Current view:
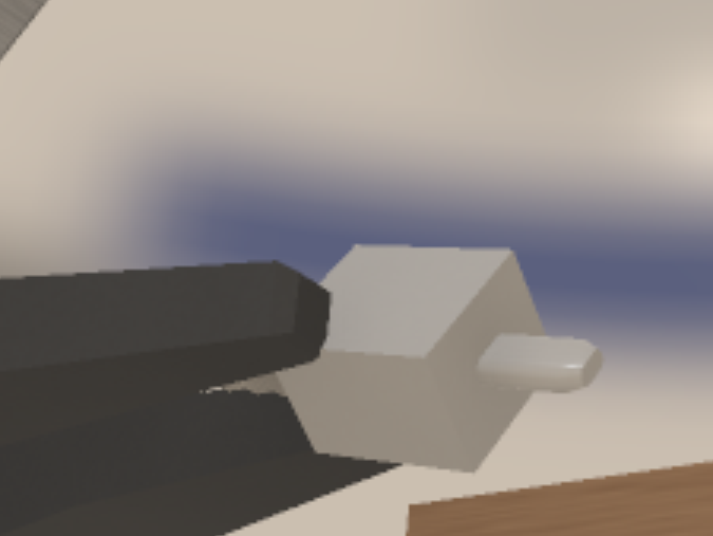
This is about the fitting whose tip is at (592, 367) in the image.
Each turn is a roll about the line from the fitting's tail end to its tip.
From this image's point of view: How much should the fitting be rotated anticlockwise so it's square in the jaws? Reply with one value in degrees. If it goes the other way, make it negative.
30
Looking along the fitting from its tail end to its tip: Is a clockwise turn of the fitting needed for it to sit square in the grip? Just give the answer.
Yes
